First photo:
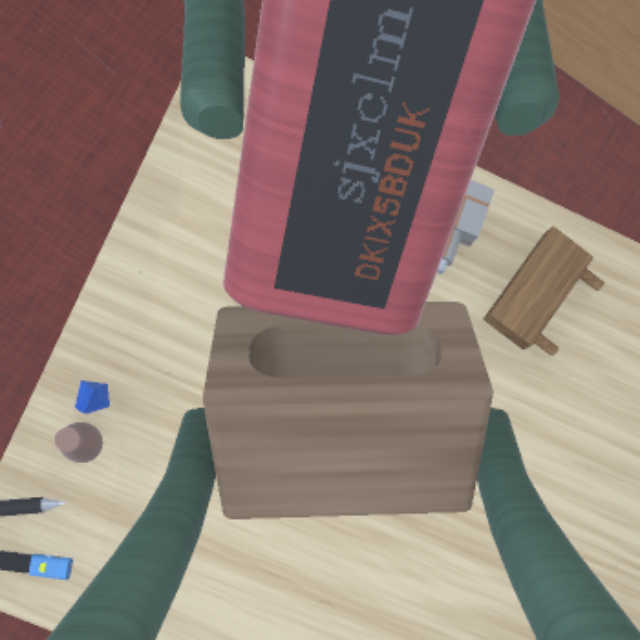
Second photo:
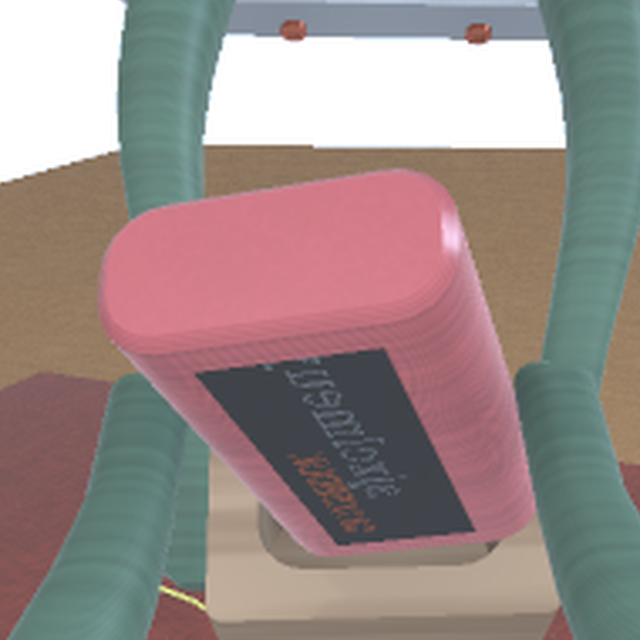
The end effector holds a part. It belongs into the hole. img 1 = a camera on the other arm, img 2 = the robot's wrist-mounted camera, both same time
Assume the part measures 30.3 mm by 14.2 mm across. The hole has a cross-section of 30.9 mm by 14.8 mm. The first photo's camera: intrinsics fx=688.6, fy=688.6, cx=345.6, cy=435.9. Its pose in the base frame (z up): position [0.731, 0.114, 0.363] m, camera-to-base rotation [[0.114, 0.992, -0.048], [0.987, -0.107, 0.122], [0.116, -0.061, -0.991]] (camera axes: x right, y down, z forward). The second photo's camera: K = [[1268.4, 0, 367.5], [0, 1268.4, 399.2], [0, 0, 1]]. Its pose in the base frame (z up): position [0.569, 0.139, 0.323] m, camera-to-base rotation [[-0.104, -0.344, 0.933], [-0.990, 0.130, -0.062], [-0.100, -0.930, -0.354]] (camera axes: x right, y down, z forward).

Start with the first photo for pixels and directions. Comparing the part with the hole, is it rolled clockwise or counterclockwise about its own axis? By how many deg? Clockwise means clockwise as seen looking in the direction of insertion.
0 degrees
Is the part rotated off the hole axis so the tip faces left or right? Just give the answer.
Left
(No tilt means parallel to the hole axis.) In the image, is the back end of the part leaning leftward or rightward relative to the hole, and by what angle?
Rightward, 13°
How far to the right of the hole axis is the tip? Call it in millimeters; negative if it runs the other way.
-3.7
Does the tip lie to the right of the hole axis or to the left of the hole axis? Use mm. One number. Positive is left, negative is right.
3.7
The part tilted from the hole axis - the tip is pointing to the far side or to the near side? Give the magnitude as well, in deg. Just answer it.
Near side, 1 degree
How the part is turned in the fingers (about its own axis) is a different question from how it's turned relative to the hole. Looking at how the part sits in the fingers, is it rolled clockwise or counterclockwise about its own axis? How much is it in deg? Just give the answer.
0 degrees
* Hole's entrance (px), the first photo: (345, 348)
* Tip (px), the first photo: (321, 302)
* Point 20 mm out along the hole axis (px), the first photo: (346, 232)
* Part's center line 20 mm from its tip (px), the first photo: (353, 176)
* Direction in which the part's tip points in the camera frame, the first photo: [-0.24, 0.73, 0.65]
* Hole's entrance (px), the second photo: (381, 510)
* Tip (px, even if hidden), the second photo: (412, 495)
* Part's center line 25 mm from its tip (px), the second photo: (363, 412)
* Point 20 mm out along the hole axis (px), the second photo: (382, 448)
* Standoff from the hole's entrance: 8.0 mm
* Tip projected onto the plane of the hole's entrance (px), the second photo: (410, 518)
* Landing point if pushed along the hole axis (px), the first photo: (322, 345)
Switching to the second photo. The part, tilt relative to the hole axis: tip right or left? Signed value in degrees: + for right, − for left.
13
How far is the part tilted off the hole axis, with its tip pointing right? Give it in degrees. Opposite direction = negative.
13
